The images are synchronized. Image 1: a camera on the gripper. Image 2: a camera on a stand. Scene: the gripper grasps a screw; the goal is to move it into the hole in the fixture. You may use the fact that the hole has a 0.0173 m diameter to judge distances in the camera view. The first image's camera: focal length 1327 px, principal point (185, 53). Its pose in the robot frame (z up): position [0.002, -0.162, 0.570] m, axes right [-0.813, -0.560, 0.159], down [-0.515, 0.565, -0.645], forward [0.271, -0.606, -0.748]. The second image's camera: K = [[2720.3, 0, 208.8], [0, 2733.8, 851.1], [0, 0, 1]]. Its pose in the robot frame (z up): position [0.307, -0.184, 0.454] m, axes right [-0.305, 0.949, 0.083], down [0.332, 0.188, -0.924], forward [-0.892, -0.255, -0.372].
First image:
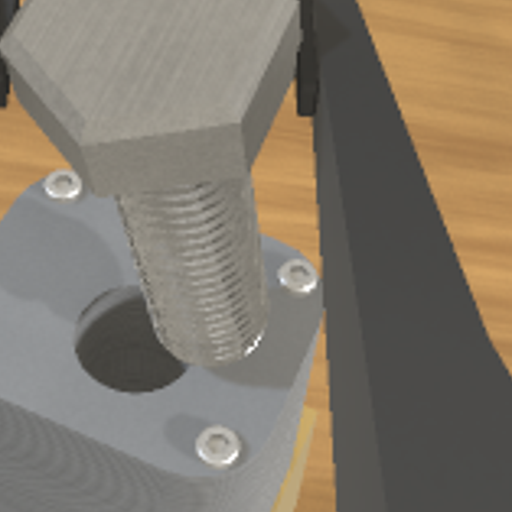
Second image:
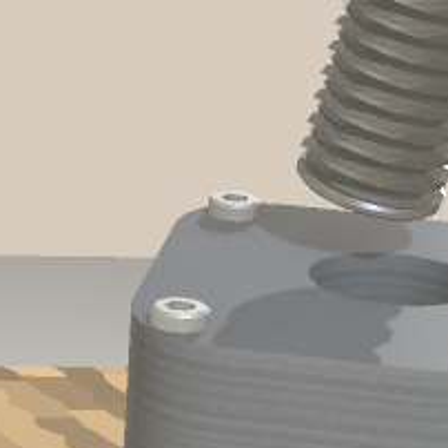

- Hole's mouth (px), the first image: (135, 337)
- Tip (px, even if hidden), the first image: (211, 314)
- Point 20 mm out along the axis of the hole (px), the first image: (138, 253)
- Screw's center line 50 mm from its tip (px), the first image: (168, 118)
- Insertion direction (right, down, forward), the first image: [-0.04, 0.69, 0.72]
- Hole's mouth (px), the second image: (393, 278)
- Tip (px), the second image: (367, 189)
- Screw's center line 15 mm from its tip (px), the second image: (409, 49)
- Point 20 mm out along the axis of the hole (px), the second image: (413, 77)
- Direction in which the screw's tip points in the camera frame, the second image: [-0.25, 0.79, 0.56]
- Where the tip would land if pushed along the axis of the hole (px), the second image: (361, 248)
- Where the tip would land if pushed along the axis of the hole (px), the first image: (208, 339)

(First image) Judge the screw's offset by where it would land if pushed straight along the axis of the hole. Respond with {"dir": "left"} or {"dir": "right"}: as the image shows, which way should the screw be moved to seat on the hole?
{"dir": "left"}

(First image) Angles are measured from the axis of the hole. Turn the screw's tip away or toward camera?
toward

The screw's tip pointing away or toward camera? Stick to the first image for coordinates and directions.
away

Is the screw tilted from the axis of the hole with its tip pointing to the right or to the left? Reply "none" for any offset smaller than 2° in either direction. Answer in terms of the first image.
Right

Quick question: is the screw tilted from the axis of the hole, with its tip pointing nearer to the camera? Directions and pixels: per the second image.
No

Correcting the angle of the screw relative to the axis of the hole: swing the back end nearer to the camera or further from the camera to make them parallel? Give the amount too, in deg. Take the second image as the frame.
Further, 5°
